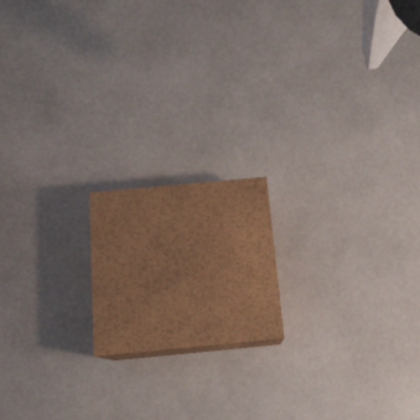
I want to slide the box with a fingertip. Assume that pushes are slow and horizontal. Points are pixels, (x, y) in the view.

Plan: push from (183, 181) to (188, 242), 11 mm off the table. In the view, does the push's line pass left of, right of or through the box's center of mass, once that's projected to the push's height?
Through it

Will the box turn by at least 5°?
No.
